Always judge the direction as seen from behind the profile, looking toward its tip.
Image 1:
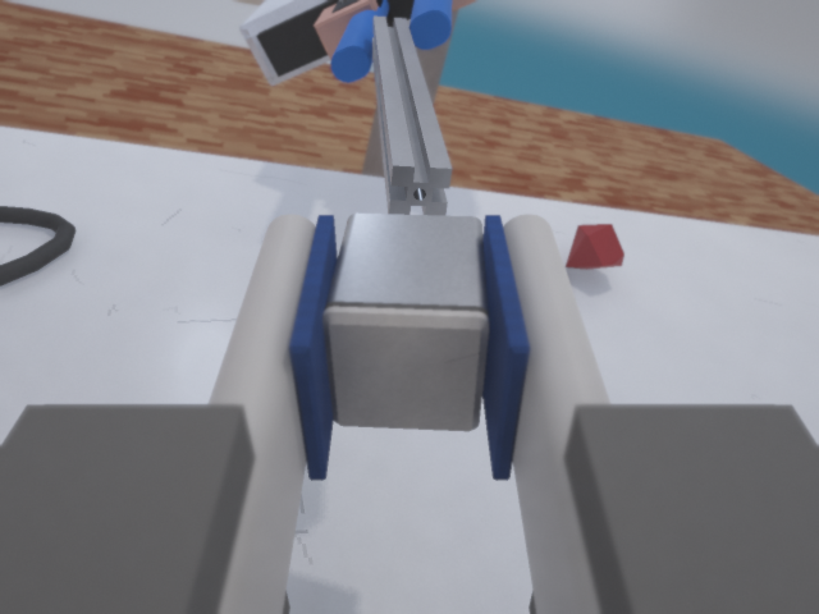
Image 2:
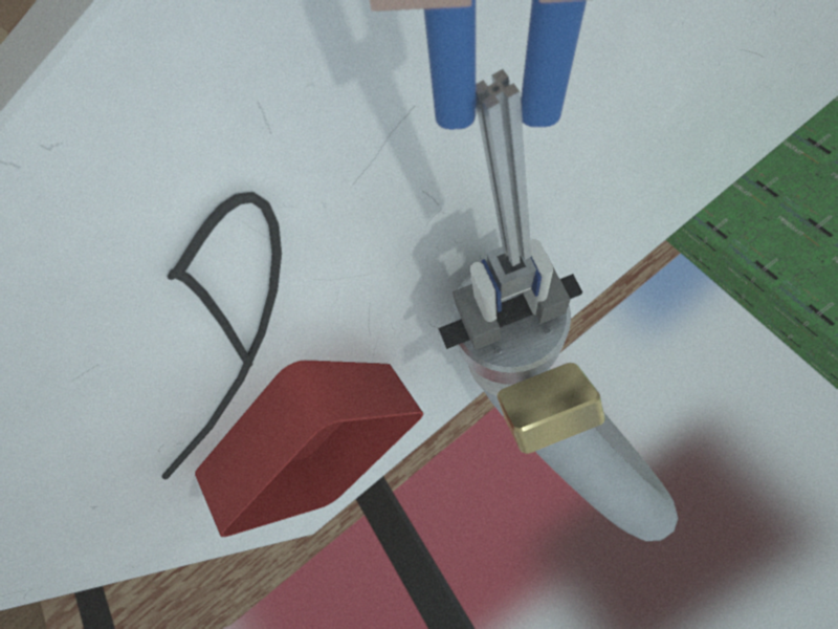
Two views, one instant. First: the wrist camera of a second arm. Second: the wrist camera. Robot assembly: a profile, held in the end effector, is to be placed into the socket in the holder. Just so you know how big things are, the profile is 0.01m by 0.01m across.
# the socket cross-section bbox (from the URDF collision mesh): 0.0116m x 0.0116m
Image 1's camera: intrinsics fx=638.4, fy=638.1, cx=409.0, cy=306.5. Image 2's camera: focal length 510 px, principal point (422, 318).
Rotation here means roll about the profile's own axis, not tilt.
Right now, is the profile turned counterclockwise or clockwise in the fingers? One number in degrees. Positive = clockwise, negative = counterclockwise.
-28
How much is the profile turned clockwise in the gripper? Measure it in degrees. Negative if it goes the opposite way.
-28
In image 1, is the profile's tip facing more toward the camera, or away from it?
Toward
